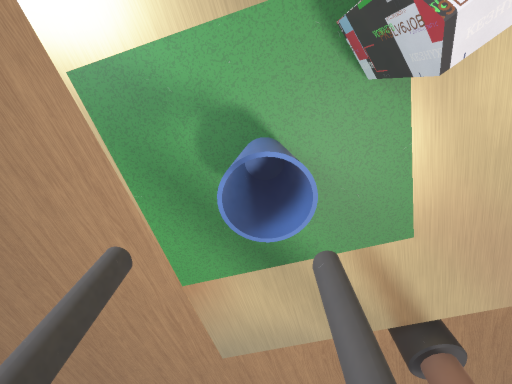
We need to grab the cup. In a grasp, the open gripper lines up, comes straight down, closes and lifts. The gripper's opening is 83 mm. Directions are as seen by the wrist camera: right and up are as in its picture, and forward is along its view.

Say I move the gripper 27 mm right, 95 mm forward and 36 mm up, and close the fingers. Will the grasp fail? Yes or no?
No

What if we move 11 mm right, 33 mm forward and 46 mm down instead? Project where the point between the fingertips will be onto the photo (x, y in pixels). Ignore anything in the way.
(247, 320)

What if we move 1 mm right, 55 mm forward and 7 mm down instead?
(234, 246)

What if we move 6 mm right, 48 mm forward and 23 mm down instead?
(241, 272)

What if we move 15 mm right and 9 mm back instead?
(253, 265)
